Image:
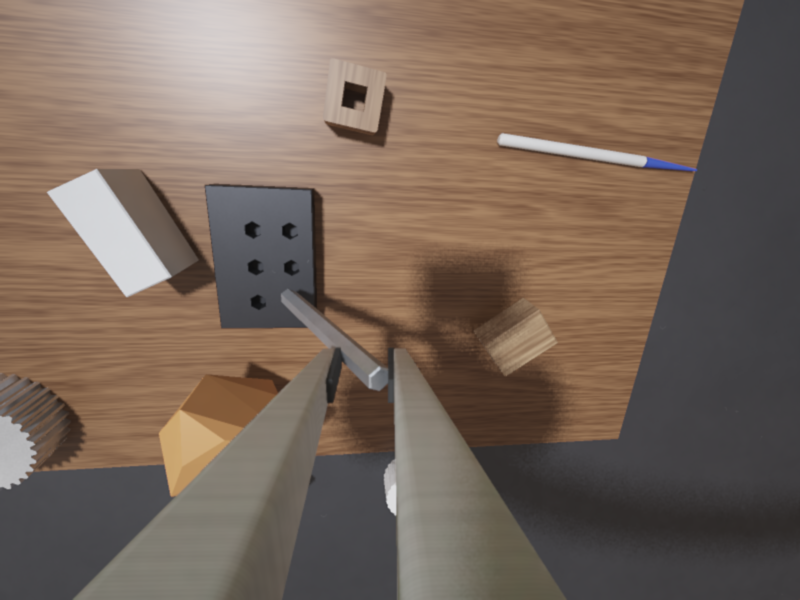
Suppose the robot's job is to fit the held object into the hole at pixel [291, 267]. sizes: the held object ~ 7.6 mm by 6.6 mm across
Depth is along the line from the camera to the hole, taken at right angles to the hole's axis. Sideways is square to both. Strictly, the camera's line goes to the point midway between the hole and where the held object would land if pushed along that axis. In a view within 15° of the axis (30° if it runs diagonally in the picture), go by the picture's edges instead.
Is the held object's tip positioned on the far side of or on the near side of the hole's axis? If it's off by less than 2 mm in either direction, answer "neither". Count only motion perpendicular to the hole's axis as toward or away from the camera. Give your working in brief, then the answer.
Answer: Leading end at x=288, y=296, hole at x=291, y=267
Gap along the axis ≈ 11.5 mm
Pushed straight in, it lands at x=291, y=288
Its miss has a component of 18.5 px to the far side
Scale that way ≈ 2.02 px/mm
Offset = 18.5 / 2.02 = 9.2 mm
Final answer: Far side

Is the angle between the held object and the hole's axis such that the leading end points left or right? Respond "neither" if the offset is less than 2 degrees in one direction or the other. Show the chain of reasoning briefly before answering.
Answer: Leading end at x=288, y=296
50 mm back along its center line: x=332, y=336
If it were straight, that would be at x=265, y=345
The difference has a component of 56.5 px right
At about 3.05 px/mm, that's 56.5 / 3.05 = 18.5 mm
Its back end leans asin(18.5 / 50) = 22° that way, so its leading end points left
Final answer: Left

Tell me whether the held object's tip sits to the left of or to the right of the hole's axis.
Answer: Right

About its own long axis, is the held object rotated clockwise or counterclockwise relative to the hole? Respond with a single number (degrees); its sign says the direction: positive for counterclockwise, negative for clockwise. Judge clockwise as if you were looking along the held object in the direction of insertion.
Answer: 2
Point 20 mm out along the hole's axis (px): x=284, y=279
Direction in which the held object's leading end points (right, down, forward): [-0.54, -0.28, 0.79]
